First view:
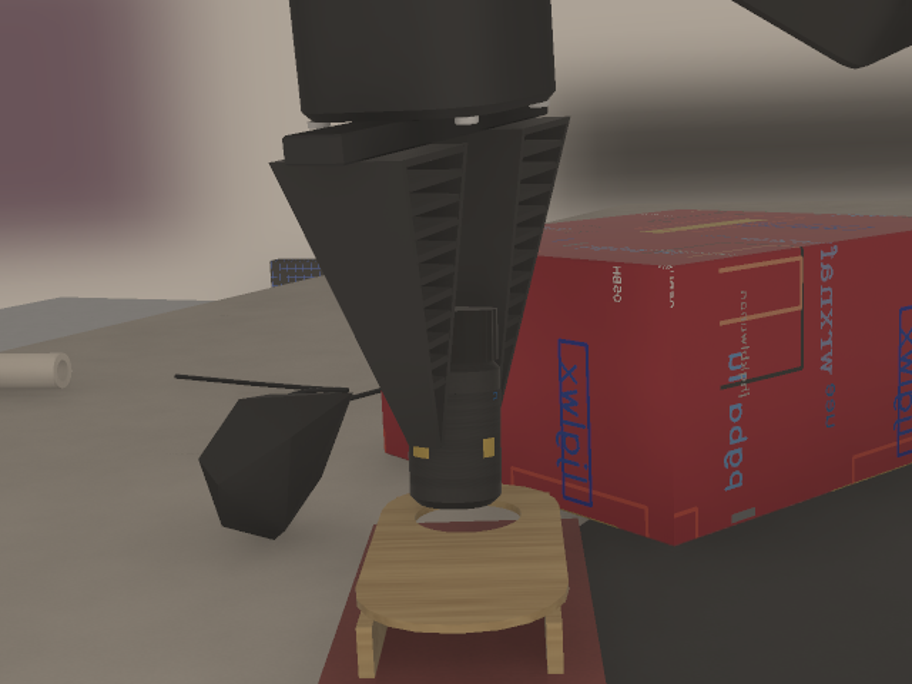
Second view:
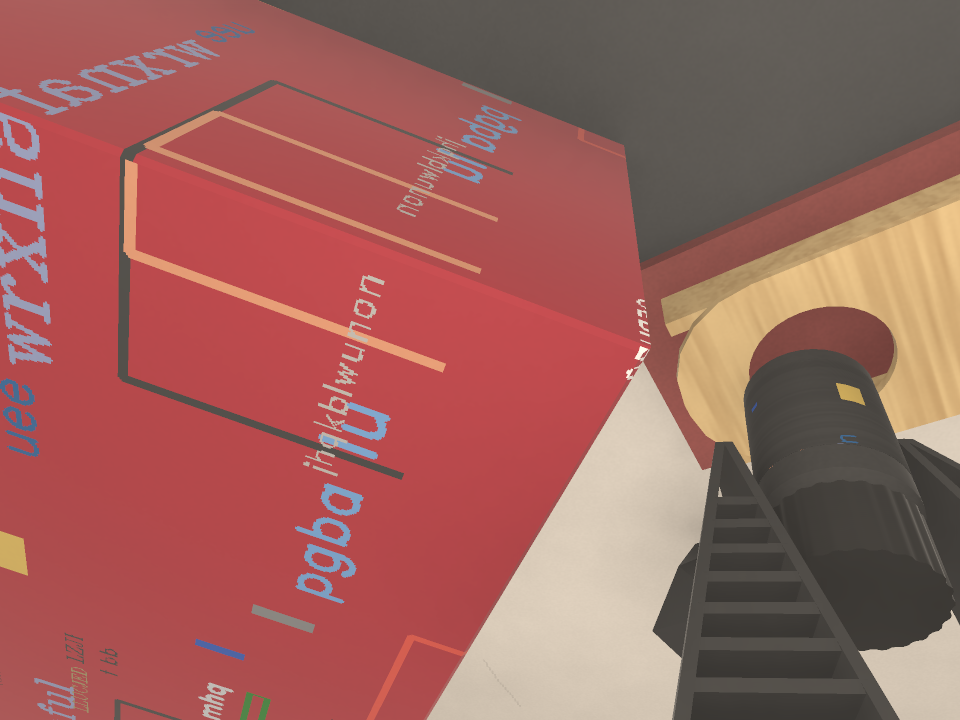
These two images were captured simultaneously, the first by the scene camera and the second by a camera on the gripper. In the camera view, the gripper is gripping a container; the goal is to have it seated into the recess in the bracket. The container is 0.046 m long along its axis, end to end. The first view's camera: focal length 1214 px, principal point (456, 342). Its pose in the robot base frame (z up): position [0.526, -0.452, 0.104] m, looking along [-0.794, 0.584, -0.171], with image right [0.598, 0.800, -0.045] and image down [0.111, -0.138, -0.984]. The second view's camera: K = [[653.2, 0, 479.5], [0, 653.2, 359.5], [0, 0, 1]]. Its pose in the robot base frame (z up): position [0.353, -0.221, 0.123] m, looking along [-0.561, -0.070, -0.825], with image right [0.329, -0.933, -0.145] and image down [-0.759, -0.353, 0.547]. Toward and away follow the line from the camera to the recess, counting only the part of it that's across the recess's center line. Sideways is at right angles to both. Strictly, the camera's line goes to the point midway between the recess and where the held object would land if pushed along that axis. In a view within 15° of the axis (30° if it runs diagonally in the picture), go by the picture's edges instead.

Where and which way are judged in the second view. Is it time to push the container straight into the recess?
Not yet. Tilt the container's rear end 5° right, pivoting on its leading end. Move the container 0.004 m right and 0.003 m closer to the camera. Then push it straight in.
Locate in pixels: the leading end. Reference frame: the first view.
(455, 501)
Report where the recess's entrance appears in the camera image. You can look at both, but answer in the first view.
(467, 515)
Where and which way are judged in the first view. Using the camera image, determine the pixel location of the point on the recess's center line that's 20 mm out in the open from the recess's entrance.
(464, 432)
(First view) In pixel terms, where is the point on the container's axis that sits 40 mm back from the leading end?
(453, 334)
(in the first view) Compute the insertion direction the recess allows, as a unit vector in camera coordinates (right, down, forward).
[0.05, 0.98, 0.17]
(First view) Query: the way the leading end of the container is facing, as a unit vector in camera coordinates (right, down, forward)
[0.01, 1.00, 0.08]
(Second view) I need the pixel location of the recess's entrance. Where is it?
(821, 366)
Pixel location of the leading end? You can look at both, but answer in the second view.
(805, 392)
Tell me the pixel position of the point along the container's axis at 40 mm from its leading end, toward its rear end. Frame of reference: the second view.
(851, 565)
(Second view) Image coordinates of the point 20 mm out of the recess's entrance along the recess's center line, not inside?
(857, 435)
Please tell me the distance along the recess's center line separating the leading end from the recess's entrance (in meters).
0.002 m
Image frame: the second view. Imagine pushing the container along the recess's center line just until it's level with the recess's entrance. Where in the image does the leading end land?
(802, 385)
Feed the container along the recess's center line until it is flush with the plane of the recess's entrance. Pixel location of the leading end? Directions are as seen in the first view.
(456, 509)
